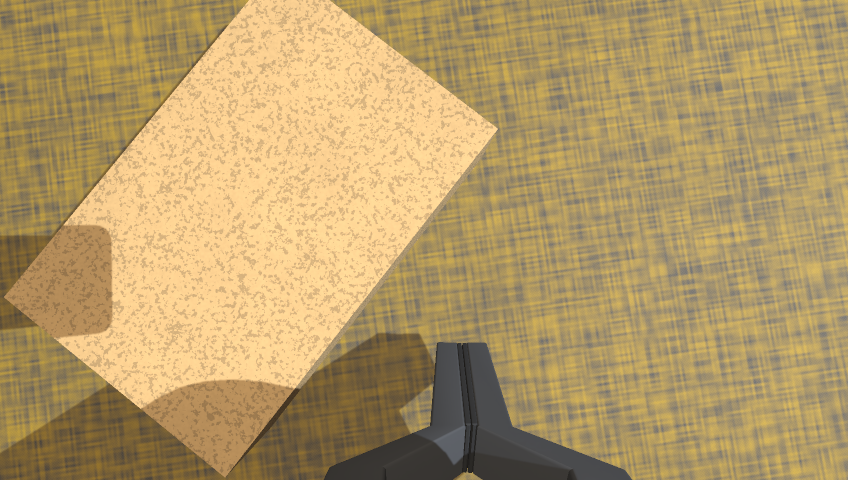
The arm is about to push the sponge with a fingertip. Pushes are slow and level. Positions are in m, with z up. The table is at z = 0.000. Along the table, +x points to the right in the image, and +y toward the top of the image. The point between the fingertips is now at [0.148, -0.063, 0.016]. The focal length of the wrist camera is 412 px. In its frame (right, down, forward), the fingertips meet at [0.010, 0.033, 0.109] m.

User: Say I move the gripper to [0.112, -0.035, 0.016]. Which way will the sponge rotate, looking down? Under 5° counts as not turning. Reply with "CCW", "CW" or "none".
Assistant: none

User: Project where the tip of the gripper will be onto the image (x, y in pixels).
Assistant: [325, 259]

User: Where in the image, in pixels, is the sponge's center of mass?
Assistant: [275, 218]

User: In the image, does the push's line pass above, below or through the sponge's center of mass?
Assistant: Through it
